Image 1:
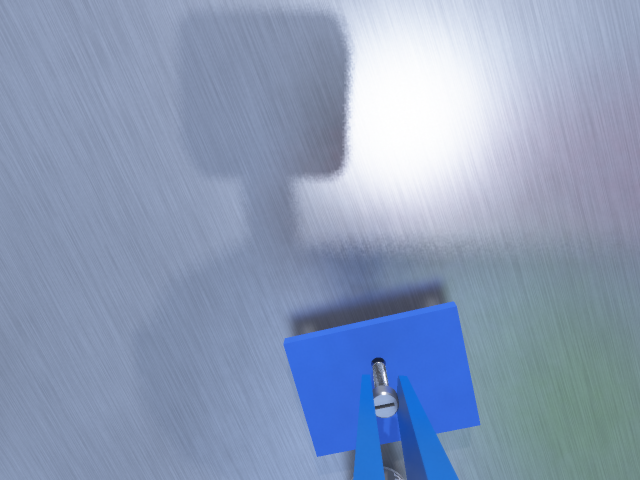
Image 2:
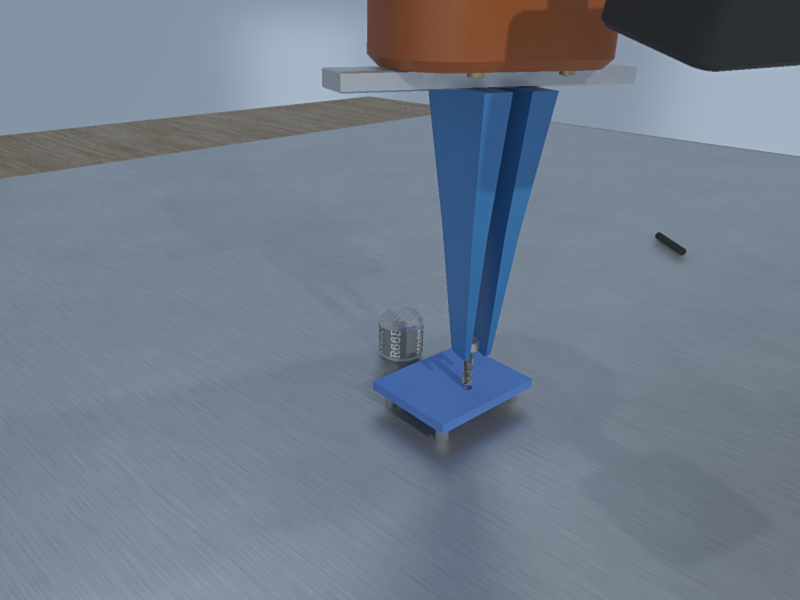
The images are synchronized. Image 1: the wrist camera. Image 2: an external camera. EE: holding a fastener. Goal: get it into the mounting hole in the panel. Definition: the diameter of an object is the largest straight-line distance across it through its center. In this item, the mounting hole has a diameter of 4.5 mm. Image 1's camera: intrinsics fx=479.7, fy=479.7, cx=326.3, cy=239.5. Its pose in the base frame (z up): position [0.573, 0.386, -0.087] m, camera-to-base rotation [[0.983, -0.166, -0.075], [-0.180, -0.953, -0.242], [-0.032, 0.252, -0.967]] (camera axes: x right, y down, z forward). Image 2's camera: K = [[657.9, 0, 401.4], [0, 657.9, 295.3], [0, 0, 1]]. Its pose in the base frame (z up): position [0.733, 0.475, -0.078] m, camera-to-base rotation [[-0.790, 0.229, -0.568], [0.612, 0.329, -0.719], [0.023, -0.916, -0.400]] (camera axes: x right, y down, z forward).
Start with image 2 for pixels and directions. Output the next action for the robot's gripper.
It's lined up and straight, so push it straight in.
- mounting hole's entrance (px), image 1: [378, 364]
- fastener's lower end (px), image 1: [378, 367]
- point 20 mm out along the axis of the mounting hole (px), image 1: [384, 402]
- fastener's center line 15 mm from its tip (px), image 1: [383, 396]
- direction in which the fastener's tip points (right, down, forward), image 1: [0.03, -0.25, 0.97]
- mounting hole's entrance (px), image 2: [466, 387]
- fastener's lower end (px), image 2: [466, 382]
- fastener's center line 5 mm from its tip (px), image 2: [467, 372]
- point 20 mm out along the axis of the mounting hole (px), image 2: [469, 343]
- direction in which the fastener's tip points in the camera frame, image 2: [-0.02, 0.92, 0.40]
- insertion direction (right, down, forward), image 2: [-0.02, 0.92, 0.40]
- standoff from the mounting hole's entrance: 2.0 mm
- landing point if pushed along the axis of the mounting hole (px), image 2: [466, 387]
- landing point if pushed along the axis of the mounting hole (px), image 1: [378, 364]

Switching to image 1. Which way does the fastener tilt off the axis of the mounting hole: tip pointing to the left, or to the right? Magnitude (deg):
0 degrees
